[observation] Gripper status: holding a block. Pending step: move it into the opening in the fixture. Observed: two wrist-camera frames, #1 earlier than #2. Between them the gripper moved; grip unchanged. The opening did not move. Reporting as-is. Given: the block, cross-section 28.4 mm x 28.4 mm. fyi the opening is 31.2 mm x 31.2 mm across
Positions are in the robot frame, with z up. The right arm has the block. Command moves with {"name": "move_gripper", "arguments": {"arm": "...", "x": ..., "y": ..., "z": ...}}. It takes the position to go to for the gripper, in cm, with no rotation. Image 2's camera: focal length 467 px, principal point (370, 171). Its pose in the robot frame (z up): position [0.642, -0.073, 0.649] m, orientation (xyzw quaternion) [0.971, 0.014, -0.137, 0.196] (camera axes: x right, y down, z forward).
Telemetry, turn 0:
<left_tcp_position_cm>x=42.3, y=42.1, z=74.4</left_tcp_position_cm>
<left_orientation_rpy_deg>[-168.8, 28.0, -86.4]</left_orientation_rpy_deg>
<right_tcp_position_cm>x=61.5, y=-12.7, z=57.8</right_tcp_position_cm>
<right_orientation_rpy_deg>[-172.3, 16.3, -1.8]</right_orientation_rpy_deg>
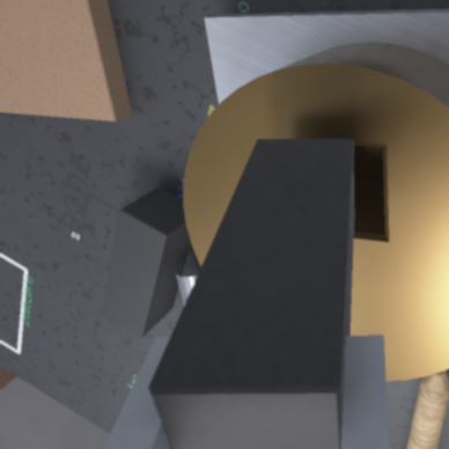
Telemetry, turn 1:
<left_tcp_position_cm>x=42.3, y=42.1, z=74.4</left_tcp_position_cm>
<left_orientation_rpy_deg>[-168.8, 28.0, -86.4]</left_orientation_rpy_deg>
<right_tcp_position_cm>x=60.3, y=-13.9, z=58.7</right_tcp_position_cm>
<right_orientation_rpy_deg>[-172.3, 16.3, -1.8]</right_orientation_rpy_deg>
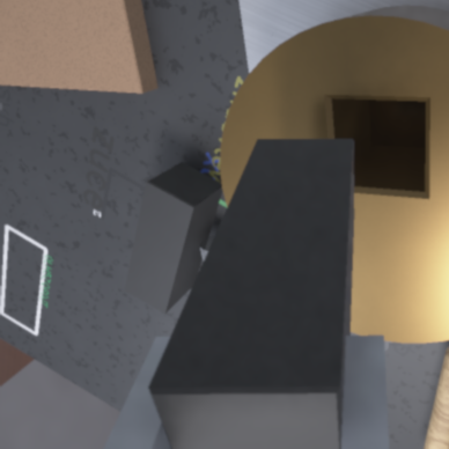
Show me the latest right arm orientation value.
[-172.3, 16.3, -1.8]

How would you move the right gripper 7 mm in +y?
{"name": "move_gripper", "arguments": {"arm": "right", "x": 60.3, "y": -13.2, "z": 58.7}}
